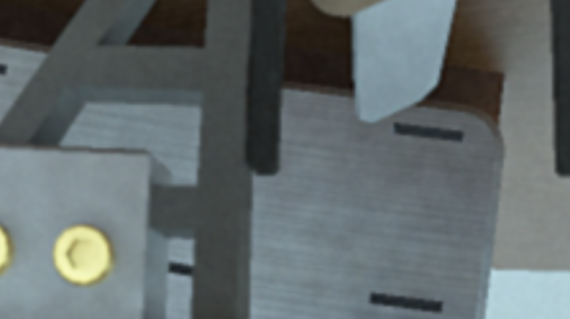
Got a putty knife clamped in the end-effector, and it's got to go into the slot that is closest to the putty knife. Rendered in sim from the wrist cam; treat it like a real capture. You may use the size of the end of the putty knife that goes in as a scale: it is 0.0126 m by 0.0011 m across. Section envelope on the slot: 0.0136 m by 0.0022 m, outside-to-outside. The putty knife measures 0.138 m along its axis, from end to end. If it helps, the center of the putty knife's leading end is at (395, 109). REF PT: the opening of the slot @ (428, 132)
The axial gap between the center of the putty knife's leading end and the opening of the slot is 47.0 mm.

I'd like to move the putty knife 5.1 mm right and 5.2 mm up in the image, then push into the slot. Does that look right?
Not yet. Tilt the putty knife's tail end 2° left, pivoting on its tip. Roll it 33° clockwise, as seen from its tail end. Then make that move, and push it straight in.
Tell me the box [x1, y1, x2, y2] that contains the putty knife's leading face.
[369, 96, 421, 122]
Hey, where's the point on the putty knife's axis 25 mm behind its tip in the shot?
(399, 67)
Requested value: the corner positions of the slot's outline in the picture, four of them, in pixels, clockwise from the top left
(393, 122), (464, 131), (463, 142), (392, 133)
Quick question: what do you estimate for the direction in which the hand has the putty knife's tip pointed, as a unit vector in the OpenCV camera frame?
[-0.06, 0.37, 0.93]
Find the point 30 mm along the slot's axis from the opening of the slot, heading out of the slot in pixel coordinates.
(428, 100)
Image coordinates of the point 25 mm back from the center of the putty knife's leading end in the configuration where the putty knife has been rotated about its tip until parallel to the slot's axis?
(391, 72)
